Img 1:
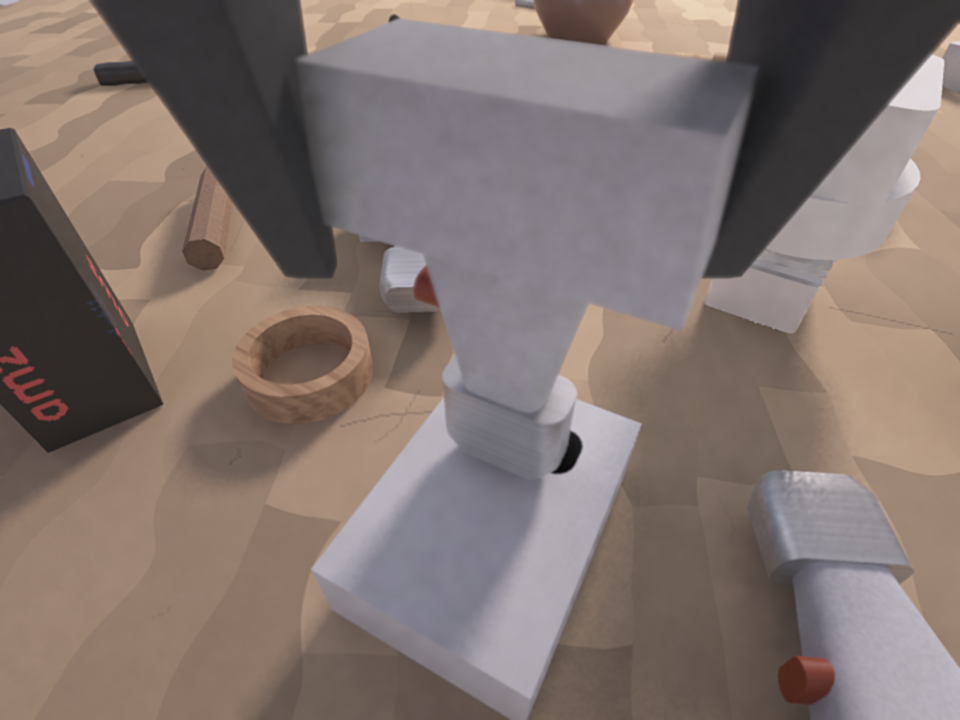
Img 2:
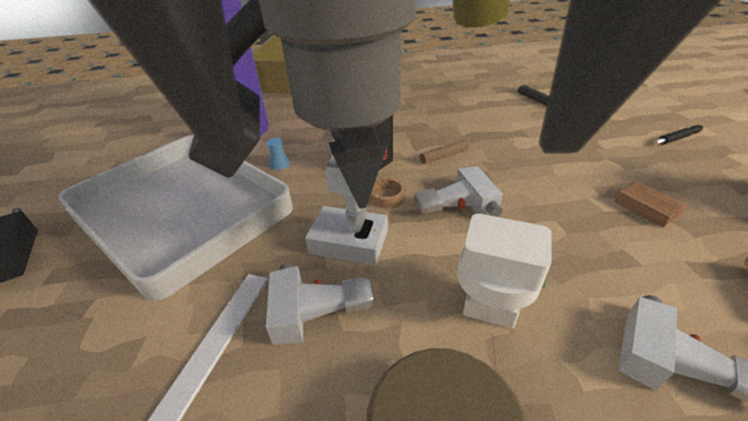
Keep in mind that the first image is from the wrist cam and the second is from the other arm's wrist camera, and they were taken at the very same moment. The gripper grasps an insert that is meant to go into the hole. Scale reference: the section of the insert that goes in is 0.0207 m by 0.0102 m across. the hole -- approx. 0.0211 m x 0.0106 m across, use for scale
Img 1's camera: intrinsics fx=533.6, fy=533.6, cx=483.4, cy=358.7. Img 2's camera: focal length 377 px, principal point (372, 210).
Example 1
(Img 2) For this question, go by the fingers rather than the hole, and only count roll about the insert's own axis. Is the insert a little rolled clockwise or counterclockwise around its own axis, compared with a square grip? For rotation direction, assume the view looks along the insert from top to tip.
clockwise
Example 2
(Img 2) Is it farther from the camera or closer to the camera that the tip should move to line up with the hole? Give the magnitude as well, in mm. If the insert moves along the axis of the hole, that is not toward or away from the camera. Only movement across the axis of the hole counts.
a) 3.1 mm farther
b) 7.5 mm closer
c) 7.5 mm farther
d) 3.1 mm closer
d
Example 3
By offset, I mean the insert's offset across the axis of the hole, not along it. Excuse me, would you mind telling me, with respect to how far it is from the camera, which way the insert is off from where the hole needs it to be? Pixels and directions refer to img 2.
Too far from the camera
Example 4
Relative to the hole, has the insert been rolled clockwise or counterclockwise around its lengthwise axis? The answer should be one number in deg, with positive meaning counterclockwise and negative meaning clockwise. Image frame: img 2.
1
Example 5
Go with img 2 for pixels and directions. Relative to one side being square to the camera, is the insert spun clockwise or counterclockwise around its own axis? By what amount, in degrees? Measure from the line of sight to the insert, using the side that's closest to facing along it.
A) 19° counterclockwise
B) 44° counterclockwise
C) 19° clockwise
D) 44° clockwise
C
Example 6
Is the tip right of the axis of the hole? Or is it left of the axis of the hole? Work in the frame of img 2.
left
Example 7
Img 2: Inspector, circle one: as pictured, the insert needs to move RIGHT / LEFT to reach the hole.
Right
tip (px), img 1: (505, 448)
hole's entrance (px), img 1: (524, 436)
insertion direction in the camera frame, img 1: [0.00, 0.71, 0.70]
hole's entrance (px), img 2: (363, 228)
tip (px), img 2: (357, 224)
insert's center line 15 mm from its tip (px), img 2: (355, 208)
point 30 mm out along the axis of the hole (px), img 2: (361, 196)
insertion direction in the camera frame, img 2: [0.04, 0.76, 0.65]
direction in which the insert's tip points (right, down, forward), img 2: [0.04, 0.76, 0.65]
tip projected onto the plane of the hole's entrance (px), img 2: (357, 226)
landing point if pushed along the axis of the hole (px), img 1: (505, 455)
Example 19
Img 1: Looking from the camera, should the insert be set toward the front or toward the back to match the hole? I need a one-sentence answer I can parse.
It should be set toward the back.
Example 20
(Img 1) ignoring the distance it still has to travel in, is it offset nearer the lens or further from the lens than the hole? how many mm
nearer the lens, 4.6 mm
